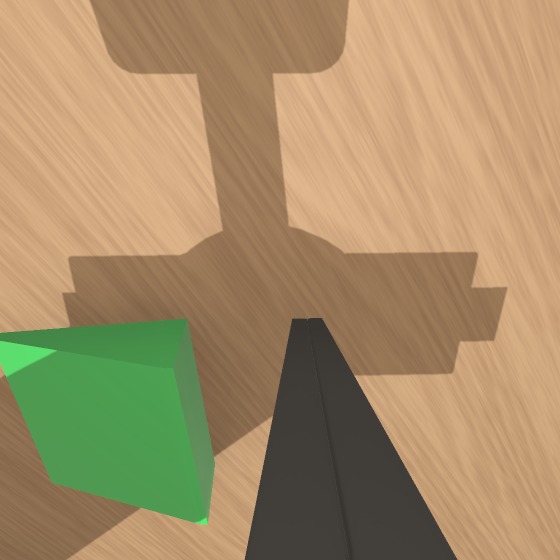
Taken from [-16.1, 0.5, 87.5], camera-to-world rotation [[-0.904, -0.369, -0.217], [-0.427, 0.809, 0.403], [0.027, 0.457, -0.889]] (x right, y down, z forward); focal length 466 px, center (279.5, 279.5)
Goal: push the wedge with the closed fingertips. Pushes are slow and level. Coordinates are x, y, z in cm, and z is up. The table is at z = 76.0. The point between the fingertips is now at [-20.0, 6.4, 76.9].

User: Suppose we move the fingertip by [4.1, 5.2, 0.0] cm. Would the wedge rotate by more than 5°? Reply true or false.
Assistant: true
